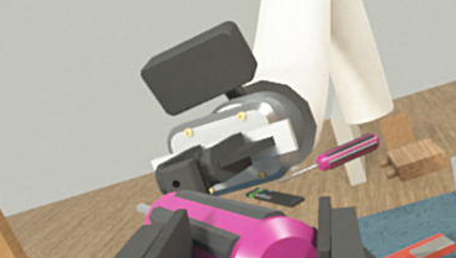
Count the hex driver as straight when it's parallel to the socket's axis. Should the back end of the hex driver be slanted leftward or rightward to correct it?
It should be slanted leftward.

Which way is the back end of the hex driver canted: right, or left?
It's canted right.

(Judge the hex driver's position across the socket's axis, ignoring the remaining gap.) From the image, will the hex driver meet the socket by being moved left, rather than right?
Yes

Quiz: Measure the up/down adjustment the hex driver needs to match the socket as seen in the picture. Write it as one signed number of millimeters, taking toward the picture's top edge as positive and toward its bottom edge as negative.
-1.4 mm

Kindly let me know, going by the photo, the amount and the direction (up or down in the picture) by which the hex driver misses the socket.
Up, 1.4 mm

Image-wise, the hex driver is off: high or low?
High

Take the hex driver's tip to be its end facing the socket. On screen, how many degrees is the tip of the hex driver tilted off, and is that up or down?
7°, down

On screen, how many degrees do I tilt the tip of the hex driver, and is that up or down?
7°, up
